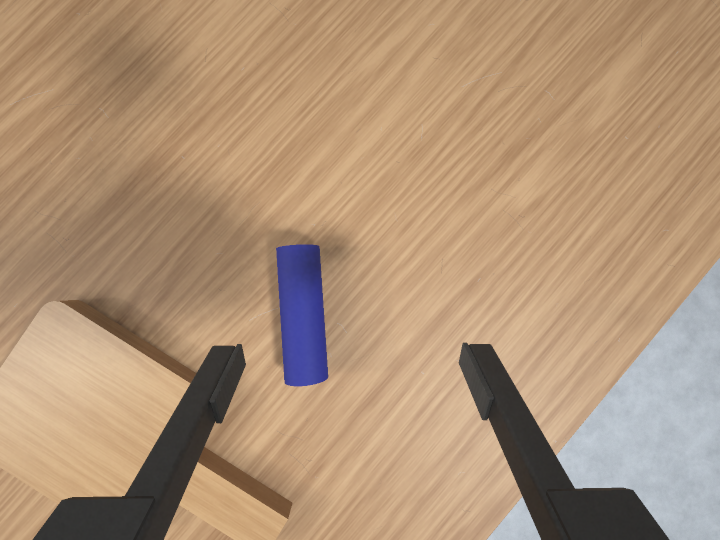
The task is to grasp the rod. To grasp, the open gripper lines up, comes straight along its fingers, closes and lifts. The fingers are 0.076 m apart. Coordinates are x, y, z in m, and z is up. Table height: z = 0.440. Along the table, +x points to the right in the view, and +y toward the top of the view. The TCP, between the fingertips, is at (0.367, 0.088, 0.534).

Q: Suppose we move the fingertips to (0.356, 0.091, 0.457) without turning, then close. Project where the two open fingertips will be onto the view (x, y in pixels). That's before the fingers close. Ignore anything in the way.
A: (270, 319) and (398, 318)

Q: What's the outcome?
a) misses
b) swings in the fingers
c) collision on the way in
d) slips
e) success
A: e
